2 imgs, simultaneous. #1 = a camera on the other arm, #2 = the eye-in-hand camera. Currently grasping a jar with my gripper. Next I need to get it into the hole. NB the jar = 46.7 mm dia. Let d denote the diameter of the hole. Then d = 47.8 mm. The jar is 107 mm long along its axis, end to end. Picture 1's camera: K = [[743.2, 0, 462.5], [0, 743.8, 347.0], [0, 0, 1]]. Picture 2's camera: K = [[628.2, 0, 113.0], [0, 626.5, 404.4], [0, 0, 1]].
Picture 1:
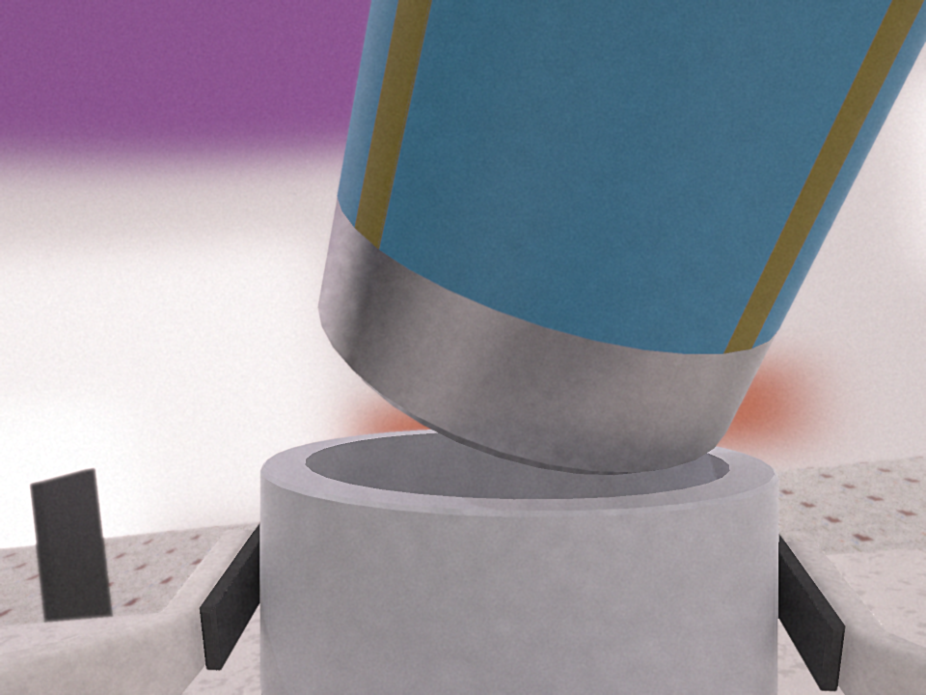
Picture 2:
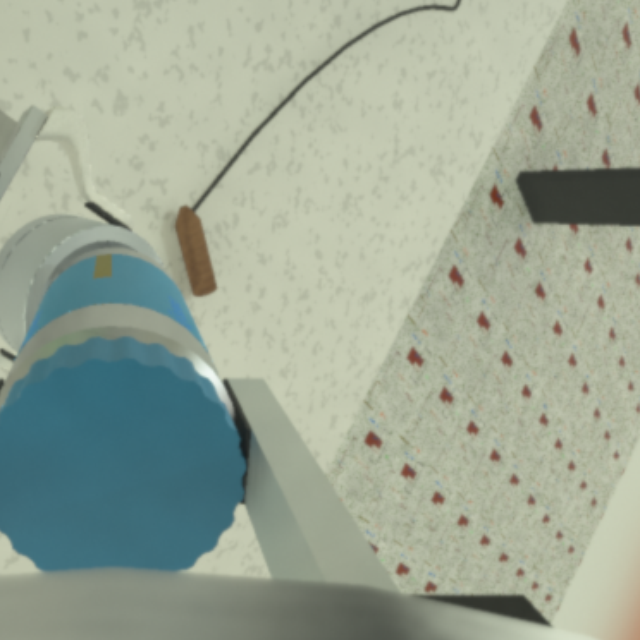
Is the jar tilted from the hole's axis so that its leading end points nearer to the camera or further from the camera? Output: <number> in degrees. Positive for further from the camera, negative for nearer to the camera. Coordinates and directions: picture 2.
28
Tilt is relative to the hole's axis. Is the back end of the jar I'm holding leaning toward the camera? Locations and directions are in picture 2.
Yes.
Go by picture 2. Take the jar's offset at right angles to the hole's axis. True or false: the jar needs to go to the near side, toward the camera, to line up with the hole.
False
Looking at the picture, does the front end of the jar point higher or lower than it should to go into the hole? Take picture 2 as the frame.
higher
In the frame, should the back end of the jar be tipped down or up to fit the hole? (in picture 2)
up
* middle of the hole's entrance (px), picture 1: (513, 456)
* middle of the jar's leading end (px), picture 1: (521, 352)
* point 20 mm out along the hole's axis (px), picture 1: (514, 285)
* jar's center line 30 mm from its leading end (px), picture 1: (610, 83)
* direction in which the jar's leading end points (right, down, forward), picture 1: [-0.25, 0.85, 0.46]
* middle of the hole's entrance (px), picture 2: (101, 311)
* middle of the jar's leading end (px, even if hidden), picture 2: (113, 319)
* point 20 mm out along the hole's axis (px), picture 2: (132, 327)
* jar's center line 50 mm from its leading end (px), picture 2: (113, 370)
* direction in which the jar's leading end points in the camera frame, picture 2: [0.00, -0.38, 0.92]
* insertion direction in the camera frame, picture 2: [-0.51, -0.36, 0.78]
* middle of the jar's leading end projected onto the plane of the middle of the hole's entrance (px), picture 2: (95, 310)
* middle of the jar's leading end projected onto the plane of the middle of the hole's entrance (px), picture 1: (521, 459)
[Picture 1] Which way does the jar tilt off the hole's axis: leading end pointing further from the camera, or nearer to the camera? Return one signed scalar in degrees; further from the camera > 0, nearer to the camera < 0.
27
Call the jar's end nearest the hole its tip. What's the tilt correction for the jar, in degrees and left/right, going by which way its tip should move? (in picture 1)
16° right
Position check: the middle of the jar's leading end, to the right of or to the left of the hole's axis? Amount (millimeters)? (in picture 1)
right, 0.9 mm
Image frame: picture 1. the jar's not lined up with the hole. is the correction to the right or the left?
to the left
